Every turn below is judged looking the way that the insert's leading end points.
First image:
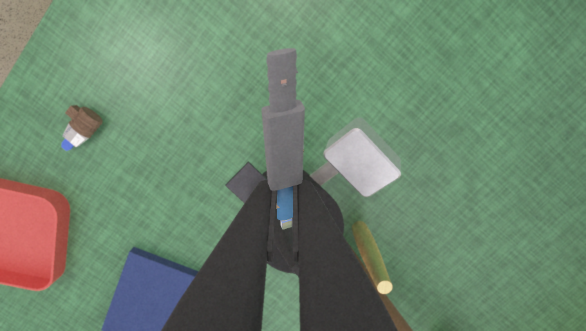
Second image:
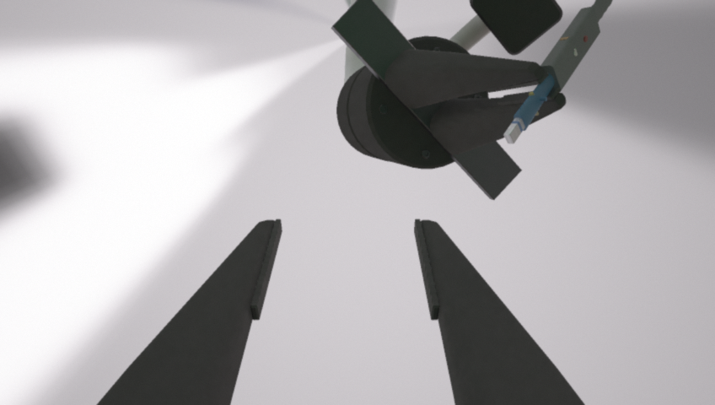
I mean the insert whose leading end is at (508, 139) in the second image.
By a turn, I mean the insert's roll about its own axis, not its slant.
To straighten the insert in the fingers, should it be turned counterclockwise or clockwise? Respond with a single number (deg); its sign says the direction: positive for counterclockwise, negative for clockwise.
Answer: -19
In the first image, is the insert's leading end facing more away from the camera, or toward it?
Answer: Away
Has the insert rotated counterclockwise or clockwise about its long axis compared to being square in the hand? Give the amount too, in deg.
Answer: Counterclockwise, 19 degrees
